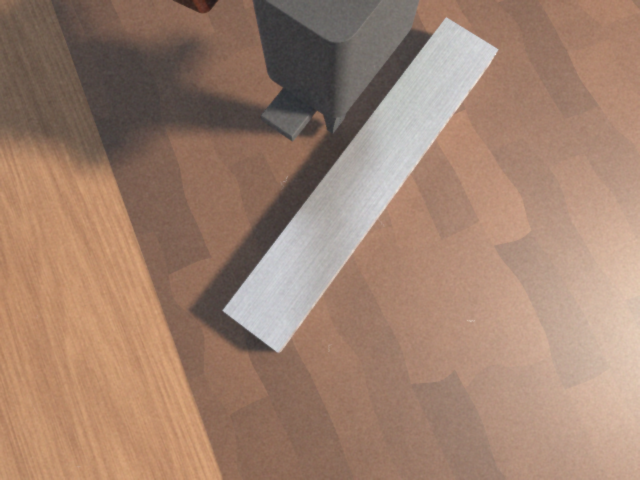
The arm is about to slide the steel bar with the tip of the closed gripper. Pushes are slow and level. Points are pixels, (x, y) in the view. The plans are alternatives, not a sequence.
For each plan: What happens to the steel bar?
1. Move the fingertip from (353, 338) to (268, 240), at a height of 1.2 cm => It slides, and turns clockwise by about 20° (seen from above).
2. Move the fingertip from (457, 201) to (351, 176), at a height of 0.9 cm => It slides along with almost no turn.
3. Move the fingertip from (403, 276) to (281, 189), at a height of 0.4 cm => It slides, and turns clockwise by about 30° (seen from above).
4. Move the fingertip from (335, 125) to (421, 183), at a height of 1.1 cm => It slides, and turns clockwise by about 25° (seen from above).
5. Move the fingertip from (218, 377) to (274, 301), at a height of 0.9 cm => It slides along with almost no turn.
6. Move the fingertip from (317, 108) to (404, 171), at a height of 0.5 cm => It slides, and turns clockwise by about 20° (seen from above).
